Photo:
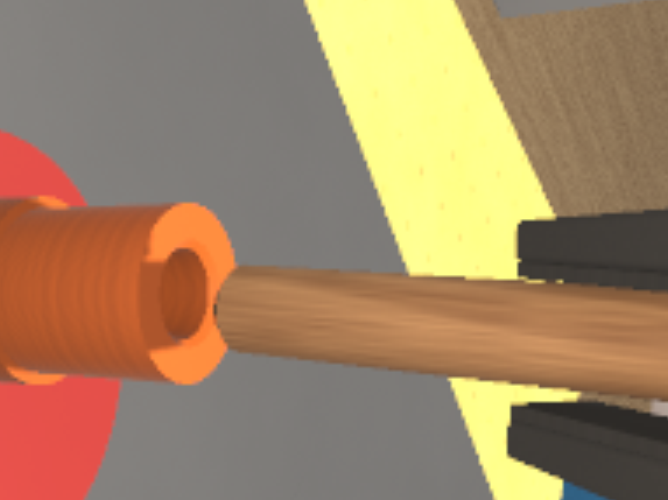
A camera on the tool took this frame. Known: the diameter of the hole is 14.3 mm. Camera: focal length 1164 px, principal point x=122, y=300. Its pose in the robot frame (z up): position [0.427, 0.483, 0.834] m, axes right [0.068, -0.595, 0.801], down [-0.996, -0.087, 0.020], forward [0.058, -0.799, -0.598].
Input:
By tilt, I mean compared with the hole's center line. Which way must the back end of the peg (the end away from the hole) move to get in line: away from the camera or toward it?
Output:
Away from the camera

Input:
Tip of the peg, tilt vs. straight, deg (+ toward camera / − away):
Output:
-4°

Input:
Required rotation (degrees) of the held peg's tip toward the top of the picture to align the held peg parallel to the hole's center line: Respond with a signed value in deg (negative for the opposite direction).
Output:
-3

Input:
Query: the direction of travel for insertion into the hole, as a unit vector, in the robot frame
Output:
[0.00, 0.00, -1.00]

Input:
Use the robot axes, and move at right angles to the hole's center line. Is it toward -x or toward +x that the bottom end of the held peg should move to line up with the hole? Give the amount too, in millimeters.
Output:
+x, 2.1 mm

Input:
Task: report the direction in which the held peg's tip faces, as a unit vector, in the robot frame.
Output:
[0.05, -0.06, -1.00]

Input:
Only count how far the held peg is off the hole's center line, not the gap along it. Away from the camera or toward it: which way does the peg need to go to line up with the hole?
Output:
away

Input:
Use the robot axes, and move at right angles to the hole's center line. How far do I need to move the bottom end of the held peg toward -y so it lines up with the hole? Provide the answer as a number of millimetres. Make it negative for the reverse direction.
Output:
1.7
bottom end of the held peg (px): x=231, y=307
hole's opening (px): x=190, y=293
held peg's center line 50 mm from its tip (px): x=571, y=336
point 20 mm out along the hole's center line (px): x=306, y=295
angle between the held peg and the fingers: 29°
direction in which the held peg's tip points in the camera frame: [-0.76, -0.07, 0.65]
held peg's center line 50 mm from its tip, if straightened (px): x=580, y=317
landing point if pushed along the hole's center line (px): x=183, y=306
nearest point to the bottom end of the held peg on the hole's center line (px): x=238, y=294
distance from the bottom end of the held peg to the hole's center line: 2.7 mm
